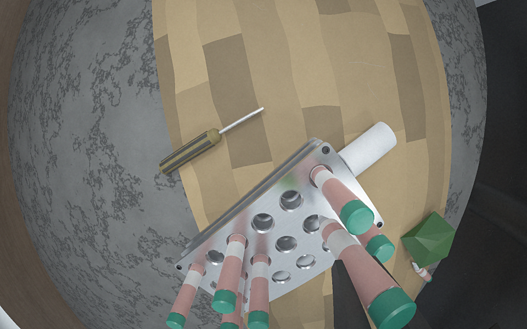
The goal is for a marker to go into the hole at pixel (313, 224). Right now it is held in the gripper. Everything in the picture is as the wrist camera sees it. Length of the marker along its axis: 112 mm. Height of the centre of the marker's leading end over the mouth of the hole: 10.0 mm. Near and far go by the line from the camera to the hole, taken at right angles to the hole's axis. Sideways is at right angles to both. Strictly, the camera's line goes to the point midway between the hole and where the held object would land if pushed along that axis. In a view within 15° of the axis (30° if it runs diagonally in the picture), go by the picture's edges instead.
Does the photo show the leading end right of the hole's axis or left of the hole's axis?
right
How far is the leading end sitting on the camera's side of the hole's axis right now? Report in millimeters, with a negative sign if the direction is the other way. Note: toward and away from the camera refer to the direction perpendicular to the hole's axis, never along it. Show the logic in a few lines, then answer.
Leading end at (318, 215), hole at (313, 224)
Gap along the axis ≈ 10.0 mm
Pushed straight in, it lands at (315, 209)
Its miss has a component of 12.6 px toward the camera
Scale that way ≈ 0.96 px/mm
Offset = 12.6 / 0.96 = 13.1 mm
Answer: 13.1
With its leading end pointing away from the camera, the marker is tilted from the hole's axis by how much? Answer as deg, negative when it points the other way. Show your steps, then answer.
If it were straight, the marker would be seen about 32° from end-on
It's seen about 25° from end-on
Its tail end leans 32 - 25 = 7° toward the camera, so its leading end points away from the camera
Answer: 7
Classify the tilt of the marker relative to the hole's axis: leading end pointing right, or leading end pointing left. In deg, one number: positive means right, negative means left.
-4
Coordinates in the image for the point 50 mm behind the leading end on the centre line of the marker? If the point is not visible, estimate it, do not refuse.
(340, 243)
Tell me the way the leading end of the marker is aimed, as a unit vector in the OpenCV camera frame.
[0.01, -0.08, 1.00]
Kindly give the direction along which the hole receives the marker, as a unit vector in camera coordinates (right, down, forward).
[0.01, -0.24, 0.97]
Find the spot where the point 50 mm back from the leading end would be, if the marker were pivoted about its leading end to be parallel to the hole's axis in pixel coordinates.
(338, 254)
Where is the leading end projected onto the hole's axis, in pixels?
(316, 230)
